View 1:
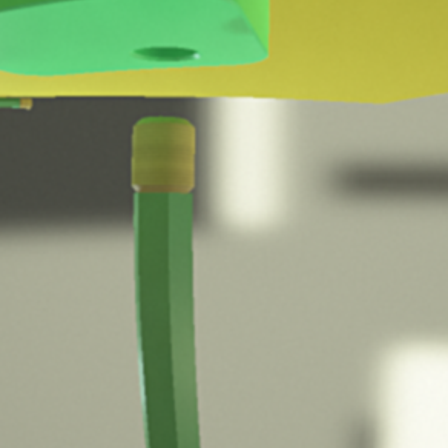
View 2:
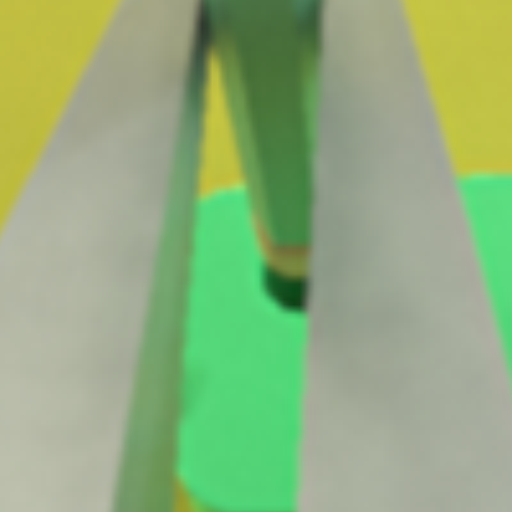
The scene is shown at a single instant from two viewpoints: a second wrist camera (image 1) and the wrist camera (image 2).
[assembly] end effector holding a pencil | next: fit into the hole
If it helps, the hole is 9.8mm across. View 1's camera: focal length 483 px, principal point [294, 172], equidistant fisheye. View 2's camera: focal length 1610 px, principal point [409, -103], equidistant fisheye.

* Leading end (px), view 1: [164, 121]
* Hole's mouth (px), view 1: [165, 54]
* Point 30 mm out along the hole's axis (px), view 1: [166, 258]
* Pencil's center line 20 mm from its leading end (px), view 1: [162, 260]
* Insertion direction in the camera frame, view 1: [0.00, -1.00, -0.04]
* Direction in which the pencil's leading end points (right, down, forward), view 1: [0.00, -1.00, 0.08]
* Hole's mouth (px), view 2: [302, 272]
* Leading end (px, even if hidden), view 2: [299, 238]
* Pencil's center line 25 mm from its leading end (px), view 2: [288, 161]
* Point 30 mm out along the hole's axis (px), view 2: [292, 155]
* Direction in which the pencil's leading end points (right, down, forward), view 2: [-0.02, 0.48, 0.88]
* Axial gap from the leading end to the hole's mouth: 9.8 mm
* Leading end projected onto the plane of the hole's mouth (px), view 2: [303, 272]
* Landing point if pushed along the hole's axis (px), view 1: [165, 54]

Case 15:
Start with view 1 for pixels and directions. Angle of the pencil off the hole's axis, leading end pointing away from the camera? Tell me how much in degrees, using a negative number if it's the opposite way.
7

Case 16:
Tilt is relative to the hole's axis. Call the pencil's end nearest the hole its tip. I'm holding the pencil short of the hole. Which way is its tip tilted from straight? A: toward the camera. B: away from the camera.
B

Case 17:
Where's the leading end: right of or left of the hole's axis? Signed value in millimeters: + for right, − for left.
0.0

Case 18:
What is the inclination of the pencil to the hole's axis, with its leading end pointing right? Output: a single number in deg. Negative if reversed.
2

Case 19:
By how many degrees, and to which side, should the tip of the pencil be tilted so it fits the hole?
2° to the left

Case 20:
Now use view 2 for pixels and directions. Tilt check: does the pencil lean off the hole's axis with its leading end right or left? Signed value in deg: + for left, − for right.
-1

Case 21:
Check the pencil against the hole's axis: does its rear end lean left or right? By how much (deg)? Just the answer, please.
1 deg left
